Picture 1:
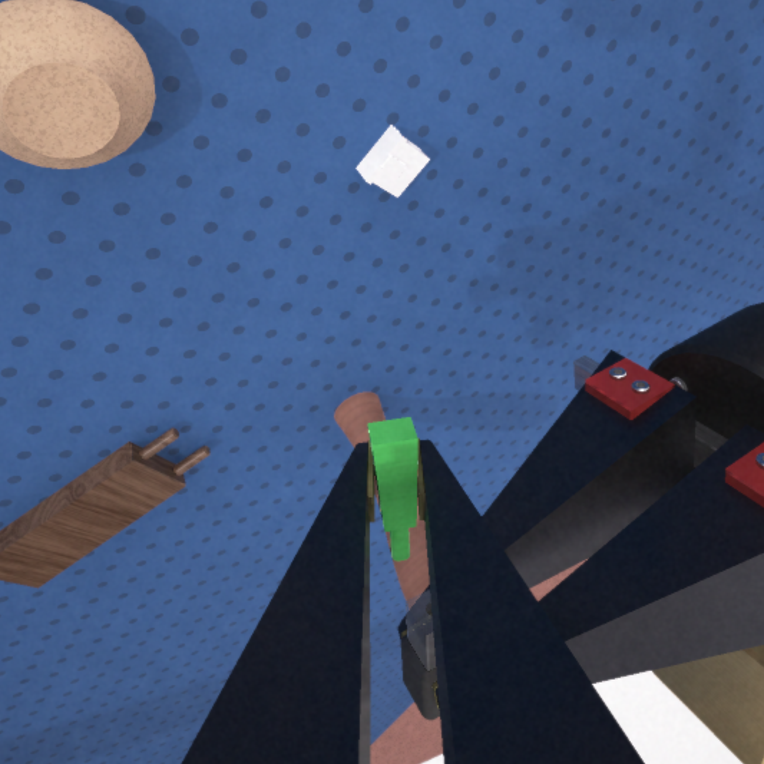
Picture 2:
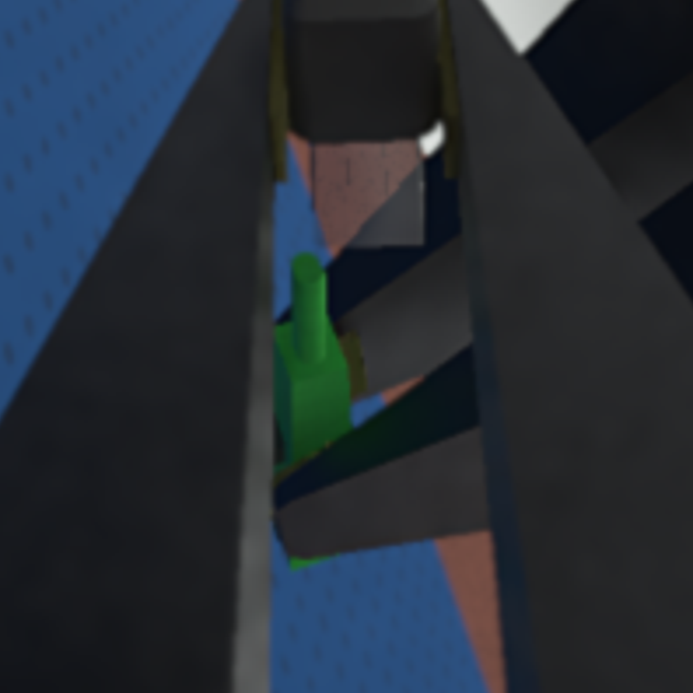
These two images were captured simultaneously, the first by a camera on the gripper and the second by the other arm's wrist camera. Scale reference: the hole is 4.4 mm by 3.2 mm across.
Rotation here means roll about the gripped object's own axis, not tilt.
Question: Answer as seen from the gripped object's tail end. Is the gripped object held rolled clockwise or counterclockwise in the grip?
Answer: counterclockwise

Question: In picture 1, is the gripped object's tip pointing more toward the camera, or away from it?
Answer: away
